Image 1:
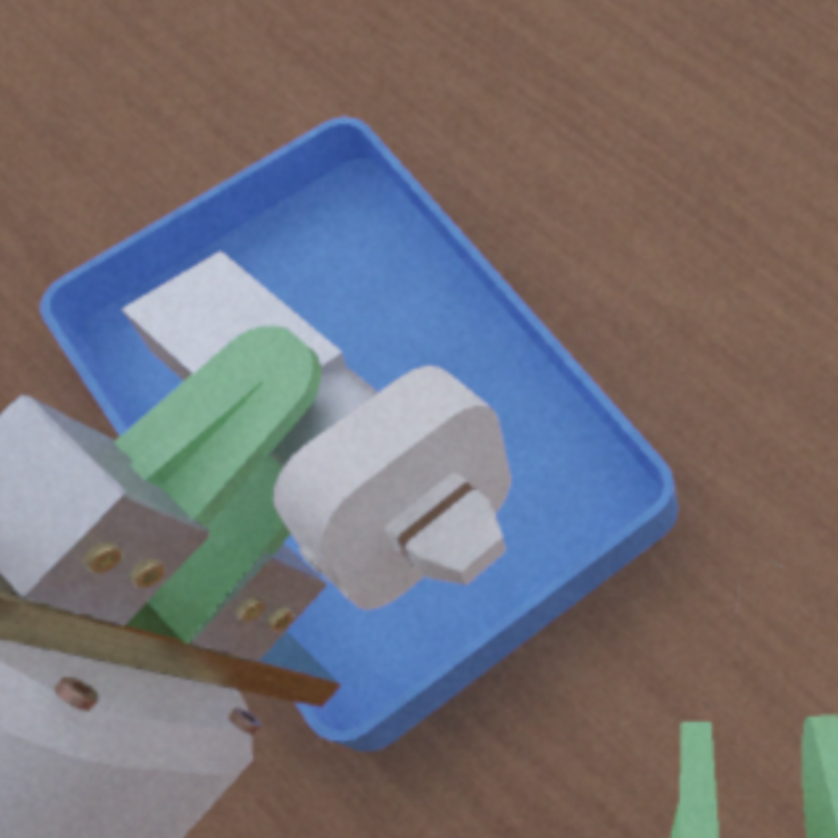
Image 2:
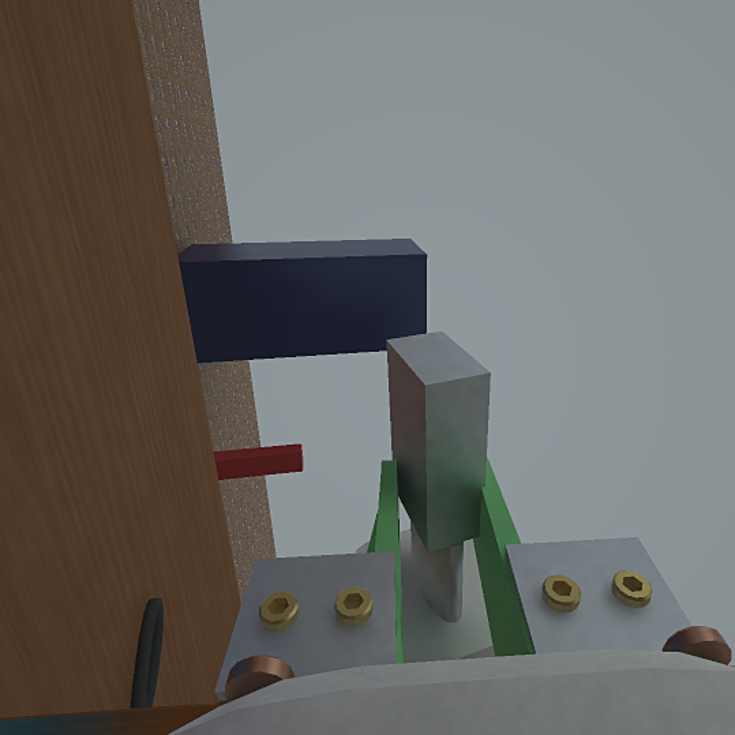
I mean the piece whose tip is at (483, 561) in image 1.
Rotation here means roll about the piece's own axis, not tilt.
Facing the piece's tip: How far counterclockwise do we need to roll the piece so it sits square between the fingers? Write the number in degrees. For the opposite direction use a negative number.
18
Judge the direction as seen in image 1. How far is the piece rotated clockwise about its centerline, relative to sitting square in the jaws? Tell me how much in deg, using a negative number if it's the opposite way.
18
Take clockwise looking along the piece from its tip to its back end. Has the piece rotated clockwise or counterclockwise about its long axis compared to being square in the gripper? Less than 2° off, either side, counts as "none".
Clockwise
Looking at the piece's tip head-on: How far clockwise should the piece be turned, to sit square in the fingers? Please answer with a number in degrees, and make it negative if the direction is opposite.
-18
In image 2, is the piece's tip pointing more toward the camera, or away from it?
Away
